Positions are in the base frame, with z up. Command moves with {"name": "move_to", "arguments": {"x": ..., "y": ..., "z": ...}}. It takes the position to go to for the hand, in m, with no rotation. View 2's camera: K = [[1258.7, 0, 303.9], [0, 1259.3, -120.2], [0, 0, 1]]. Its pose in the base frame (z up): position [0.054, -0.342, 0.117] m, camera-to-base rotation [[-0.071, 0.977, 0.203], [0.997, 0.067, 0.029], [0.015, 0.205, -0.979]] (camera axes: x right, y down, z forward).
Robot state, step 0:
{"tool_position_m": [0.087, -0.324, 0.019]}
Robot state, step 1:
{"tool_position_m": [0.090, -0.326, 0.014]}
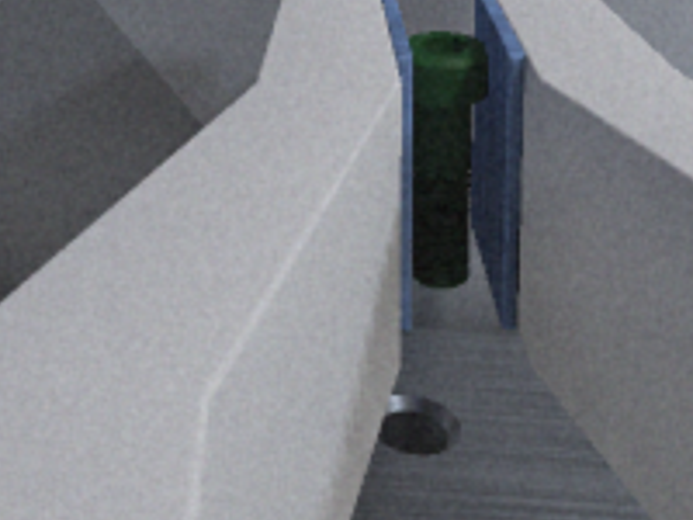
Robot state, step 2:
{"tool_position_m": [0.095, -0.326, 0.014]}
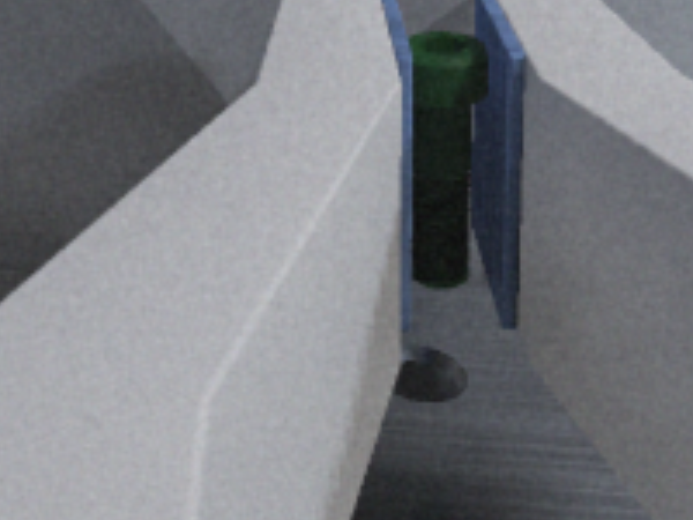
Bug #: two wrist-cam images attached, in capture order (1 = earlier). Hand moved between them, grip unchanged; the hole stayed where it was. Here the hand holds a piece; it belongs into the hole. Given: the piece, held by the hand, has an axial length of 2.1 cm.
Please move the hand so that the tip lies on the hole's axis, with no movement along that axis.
{"name": "move_to", "arguments": {"x": 0.095, "y": -0.326, "z": 0.012}}
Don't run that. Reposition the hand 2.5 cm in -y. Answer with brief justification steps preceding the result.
Now at [0.095, -0.326, 0.014]
Move by [0.000, -0.025, 0.000]
x: 0.095 + 0.000 = 0.095
y: -0.326 - 0.025 = -0.351
z: 0.014 + 0.000 = 0.014
Final answer: {"name": "move_to", "arguments": {"x": 0.095, "y": -0.351, "z": 0.014}}
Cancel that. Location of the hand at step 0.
[0.087, -0.324, 0.019]
